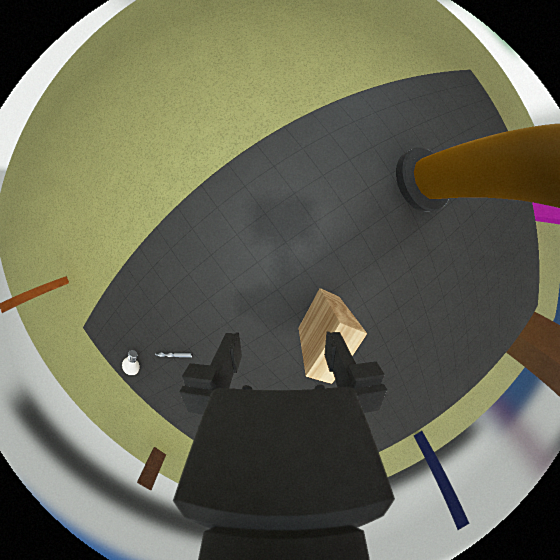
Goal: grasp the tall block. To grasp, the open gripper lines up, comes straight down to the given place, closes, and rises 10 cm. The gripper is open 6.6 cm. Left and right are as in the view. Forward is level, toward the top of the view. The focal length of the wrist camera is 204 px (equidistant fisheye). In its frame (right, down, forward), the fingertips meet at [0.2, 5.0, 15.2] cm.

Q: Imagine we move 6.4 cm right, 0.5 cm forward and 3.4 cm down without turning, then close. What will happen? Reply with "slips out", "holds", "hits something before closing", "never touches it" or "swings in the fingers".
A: holds
